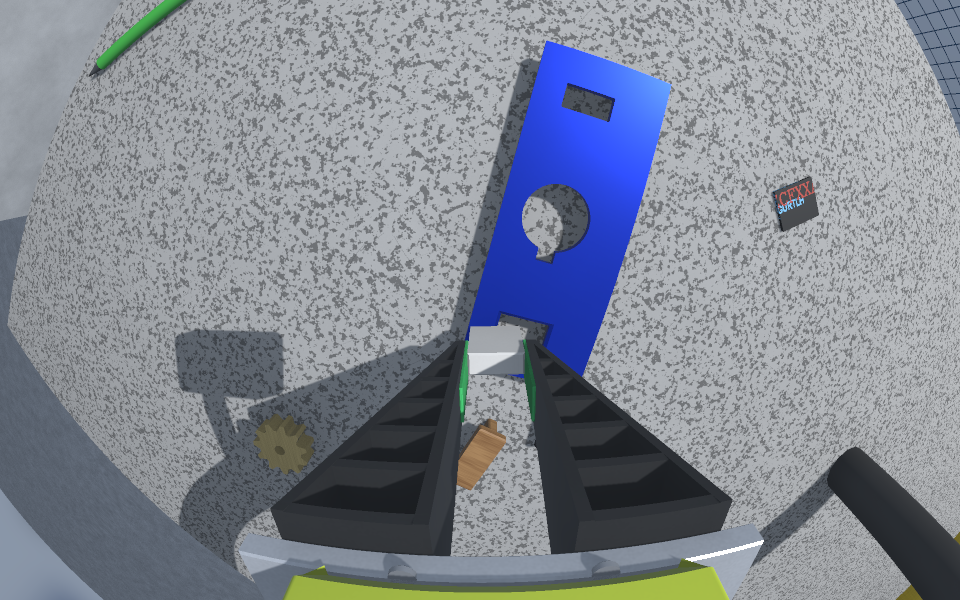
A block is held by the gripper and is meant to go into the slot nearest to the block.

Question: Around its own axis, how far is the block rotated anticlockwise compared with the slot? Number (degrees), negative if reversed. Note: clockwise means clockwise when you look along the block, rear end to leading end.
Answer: 16

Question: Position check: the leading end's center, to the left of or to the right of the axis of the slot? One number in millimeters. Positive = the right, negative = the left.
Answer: -13.0

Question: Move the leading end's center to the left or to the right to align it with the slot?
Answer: Right
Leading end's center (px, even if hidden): [495, 335]
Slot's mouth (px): [522, 331]
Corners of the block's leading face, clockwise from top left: [472, 327], [517, 326], [517, 342], [472, 343]
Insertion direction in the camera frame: [0.02, -0.27, 0.96]
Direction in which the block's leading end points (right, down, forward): [0.02, -0.27, 0.96]
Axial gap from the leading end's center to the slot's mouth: 4.7 mm
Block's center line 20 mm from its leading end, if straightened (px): [495, 351]
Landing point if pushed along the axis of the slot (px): [494, 331]
